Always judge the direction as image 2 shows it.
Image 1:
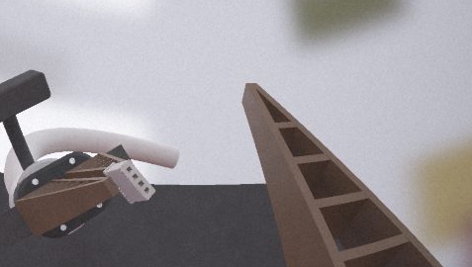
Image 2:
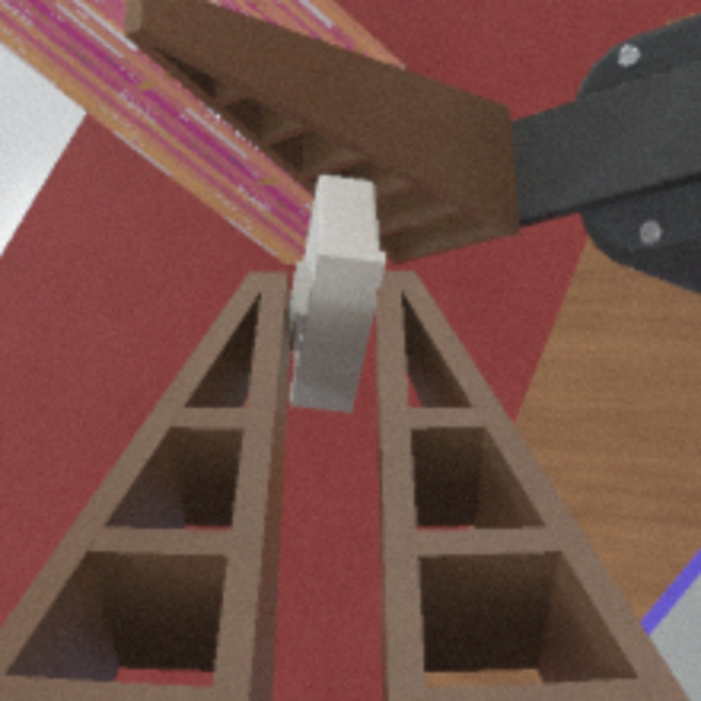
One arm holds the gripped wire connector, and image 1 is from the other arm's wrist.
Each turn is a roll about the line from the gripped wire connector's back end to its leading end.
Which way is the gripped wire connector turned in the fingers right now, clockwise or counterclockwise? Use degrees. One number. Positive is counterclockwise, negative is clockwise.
-10
